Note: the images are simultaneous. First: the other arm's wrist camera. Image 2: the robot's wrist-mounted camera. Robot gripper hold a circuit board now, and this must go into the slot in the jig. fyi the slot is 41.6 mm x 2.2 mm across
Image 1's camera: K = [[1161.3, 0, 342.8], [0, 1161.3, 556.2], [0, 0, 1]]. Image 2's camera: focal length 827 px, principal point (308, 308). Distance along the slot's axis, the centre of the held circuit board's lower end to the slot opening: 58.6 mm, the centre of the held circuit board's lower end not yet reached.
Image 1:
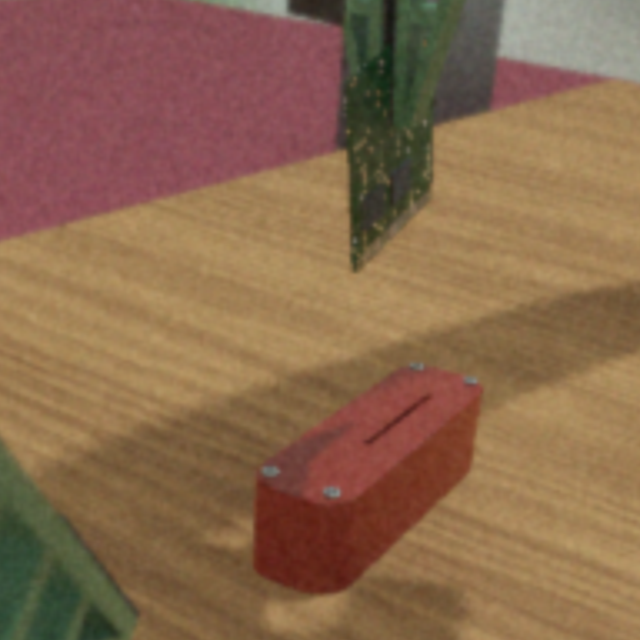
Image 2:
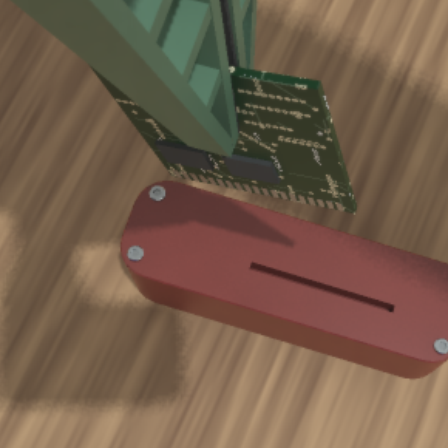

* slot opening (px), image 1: (399, 418)
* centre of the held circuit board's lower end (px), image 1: (393, 234)
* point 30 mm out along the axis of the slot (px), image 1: (410, 320)
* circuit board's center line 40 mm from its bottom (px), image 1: (392, 76)
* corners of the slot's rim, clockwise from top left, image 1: (362, 443), (426, 393), (433, 395), (369, 445)
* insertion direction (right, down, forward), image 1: [-0.07, 0.84, 0.53]
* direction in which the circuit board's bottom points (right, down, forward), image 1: [0.03, 0.70, 0.71]
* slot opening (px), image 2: (322, 287)
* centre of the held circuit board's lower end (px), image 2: (262, 191)
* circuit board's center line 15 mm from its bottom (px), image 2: (244, 158)
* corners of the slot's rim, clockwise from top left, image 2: (251, 261), (395, 305), (393, 312), (249, 269)
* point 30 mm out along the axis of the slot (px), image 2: (332, 254)
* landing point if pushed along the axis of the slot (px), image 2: (259, 271)
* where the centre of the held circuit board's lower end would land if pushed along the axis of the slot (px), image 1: (373, 441)
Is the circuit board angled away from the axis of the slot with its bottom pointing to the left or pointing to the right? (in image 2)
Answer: right
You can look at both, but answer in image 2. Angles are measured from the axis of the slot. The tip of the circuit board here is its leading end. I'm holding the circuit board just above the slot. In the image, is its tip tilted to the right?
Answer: Yes
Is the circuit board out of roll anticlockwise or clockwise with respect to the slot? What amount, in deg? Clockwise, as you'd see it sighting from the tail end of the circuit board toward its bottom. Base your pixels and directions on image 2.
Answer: 0.0 degrees
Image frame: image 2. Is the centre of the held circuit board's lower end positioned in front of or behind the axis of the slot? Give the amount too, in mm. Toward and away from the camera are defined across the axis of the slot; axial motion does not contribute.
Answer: behind, 1 mm
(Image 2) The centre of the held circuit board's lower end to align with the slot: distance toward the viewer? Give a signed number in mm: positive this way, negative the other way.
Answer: 1
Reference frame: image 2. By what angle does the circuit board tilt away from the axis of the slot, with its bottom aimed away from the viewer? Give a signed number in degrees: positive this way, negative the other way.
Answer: -0.8
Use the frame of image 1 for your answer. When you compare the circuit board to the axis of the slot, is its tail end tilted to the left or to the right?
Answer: left
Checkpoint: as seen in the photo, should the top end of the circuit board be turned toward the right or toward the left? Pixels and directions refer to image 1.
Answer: right
